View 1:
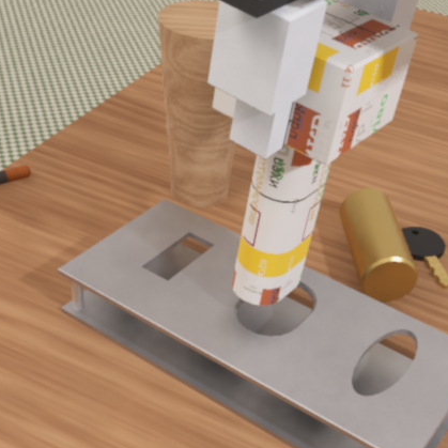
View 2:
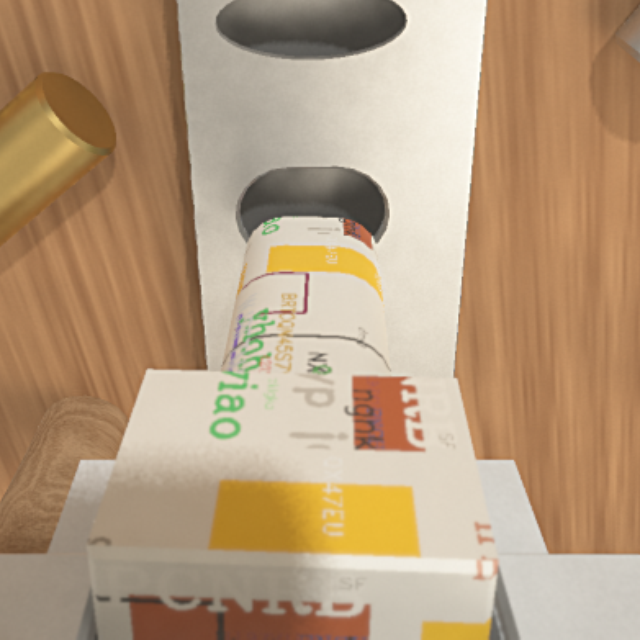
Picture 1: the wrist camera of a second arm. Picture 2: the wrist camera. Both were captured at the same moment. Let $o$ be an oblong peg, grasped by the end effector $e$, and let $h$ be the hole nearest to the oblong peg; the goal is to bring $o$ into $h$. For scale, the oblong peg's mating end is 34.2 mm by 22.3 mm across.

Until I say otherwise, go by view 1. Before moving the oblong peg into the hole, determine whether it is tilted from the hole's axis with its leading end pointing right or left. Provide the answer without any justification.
left

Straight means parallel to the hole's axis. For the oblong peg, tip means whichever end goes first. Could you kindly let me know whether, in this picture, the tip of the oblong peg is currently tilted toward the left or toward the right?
The tip is tilted toward the left.

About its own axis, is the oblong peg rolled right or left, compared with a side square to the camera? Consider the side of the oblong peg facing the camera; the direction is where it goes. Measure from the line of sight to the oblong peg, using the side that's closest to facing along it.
left

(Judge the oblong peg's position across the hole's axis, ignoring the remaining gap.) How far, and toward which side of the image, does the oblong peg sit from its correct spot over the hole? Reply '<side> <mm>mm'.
left 5.4mm

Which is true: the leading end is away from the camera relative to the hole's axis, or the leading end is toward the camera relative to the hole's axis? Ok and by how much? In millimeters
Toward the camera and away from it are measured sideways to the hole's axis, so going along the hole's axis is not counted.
away, 3.4 mm

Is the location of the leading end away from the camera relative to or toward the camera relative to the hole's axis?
away

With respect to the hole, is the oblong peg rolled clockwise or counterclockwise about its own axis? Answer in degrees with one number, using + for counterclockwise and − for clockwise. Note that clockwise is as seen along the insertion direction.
-1.0
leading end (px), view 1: (266, 282)
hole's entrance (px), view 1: (276, 305)
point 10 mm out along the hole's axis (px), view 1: (278, 287)
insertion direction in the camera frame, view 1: [-0.09, 0.77, 0.63]
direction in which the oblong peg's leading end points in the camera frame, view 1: [-0.17, 0.76, 0.62]
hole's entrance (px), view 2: (312, 215)
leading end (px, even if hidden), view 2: (311, 254)
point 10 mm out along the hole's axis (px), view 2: (313, 235)
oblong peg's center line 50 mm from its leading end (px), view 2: (305, 377)
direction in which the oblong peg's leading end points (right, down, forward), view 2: [0.04, -0.37, 0.93]
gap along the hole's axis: 9.0 mm
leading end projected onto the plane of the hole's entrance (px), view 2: (311, 236)
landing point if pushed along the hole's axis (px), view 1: (264, 298)

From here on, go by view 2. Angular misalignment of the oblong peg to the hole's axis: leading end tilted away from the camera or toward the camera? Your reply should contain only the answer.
away

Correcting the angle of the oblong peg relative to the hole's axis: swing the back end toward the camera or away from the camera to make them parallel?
away

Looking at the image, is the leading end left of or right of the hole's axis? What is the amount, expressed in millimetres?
left, 0.6 mm
